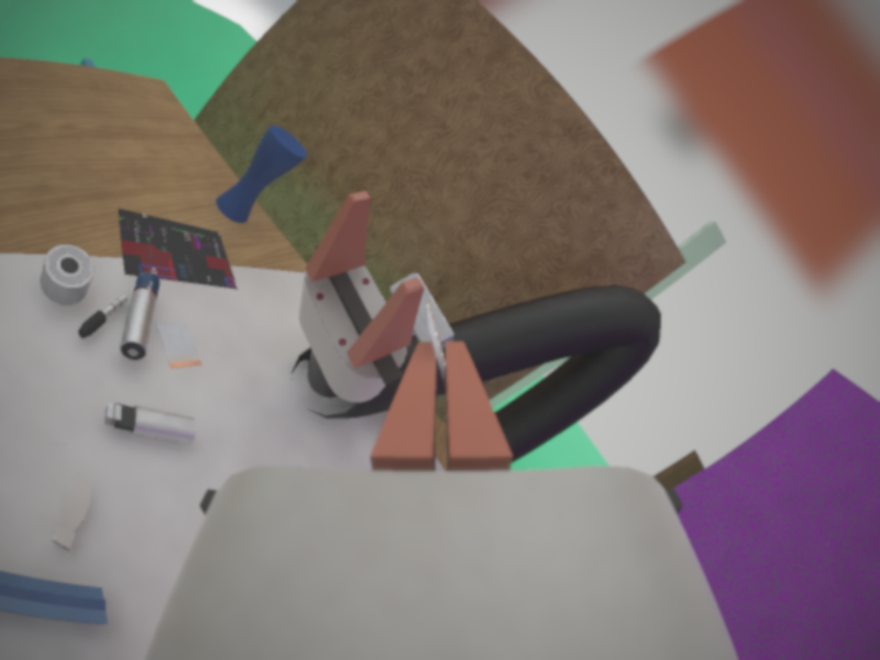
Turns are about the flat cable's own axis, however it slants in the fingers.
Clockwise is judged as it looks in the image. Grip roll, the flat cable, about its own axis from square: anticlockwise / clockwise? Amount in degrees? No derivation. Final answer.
anticlockwise, 14°

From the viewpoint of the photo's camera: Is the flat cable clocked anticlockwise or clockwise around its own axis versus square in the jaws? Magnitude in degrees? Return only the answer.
anticlockwise, 14°
